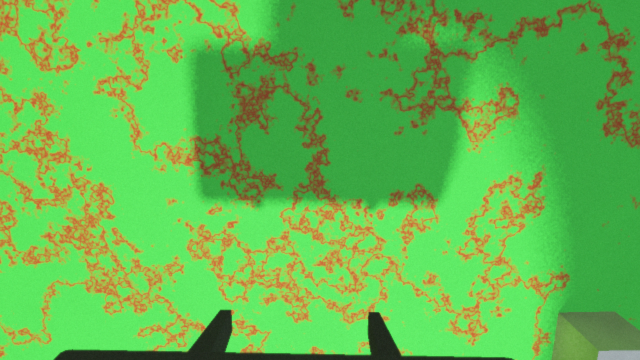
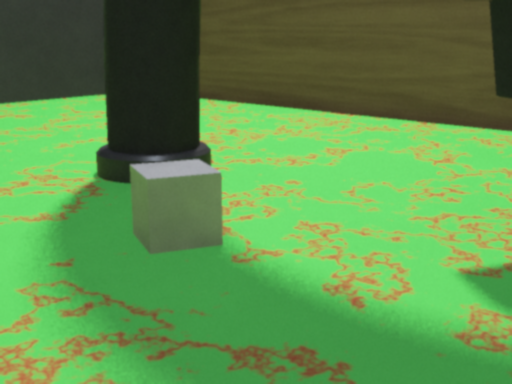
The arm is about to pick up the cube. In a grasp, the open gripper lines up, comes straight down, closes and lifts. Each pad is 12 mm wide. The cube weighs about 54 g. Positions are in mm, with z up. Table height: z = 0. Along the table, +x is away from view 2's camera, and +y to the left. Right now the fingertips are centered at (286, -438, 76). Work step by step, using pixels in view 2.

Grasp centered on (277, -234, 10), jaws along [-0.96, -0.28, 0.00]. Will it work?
Open fingertips: (170, 206) and (192, 238)
Their height above the table: 10 mm
Way in: clear.
The fingers overlap it by 29 mm from their tips.
Width at the pads: 40 mm
Once gripped, the pads press on it about 5° from head-on.
Weight: about 54 g
Center of mass: (175, 204), 3 mm horizontally from the middle of where it's gripped
The pads can hold that.
Answer: Yes
